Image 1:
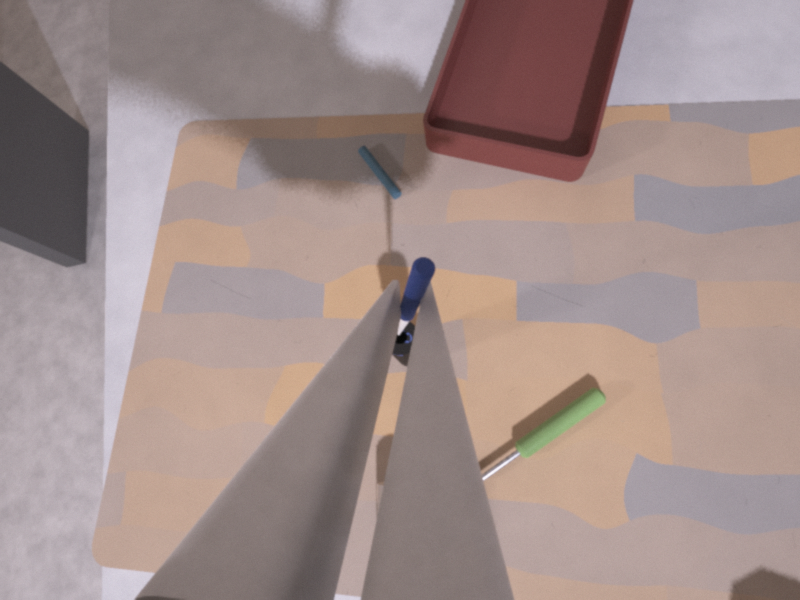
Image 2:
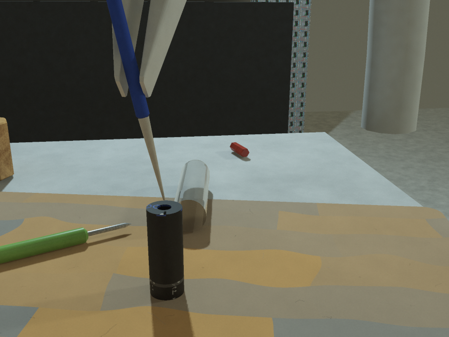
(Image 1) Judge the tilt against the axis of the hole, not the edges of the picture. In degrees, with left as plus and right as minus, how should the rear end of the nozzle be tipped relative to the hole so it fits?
+12°
